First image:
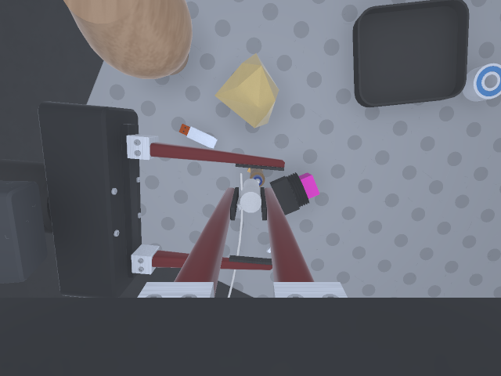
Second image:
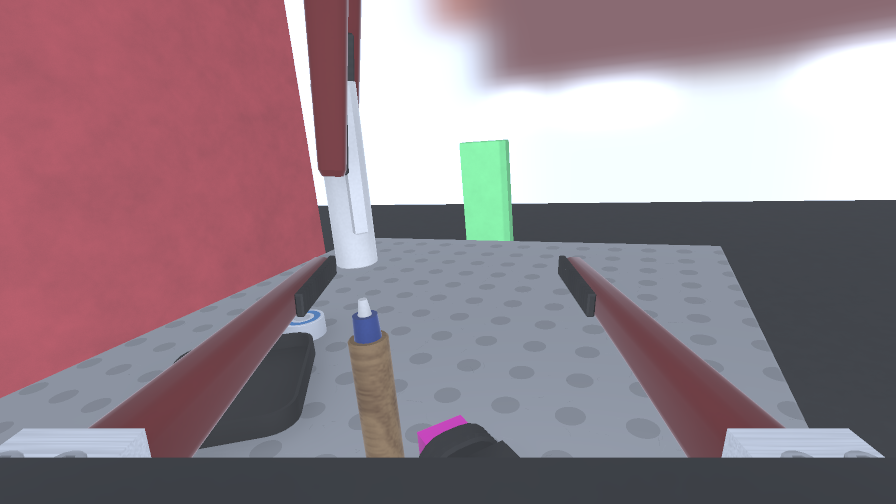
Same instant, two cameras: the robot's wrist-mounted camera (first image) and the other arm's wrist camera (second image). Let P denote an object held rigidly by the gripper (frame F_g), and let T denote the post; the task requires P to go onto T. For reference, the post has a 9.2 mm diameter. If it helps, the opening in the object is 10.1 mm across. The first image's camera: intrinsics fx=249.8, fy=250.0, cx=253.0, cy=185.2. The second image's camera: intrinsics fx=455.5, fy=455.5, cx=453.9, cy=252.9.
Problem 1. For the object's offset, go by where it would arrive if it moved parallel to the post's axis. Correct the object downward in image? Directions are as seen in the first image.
No
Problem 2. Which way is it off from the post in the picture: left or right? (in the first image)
Left
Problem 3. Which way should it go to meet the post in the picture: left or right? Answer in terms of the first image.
Right
